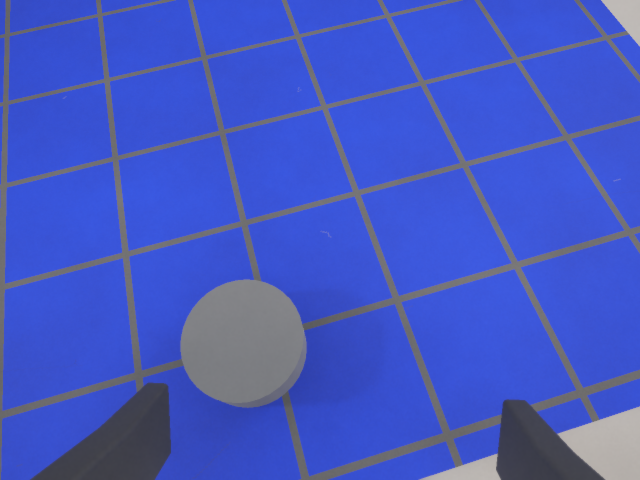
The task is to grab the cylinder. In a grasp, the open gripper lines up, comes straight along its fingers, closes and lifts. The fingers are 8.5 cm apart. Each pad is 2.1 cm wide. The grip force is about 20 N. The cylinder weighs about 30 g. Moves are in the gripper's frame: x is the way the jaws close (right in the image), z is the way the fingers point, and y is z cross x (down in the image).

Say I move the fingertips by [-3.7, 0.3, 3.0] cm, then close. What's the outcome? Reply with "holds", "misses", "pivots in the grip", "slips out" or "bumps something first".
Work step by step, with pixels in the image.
Open fingertips: [96, 371] and [350, 383]
Their height above the table: 3.1 cm
Way in: clear.
Between the pads: nothing. They close 0.5 cm short of it.
Answer: misses

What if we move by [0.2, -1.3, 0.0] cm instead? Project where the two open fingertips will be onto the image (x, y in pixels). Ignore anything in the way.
[175, 374] and [511, 389]

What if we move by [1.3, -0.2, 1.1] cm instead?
[229, 395] and [535, 410]

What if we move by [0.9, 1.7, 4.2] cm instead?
[242, 396] and [481, 407]
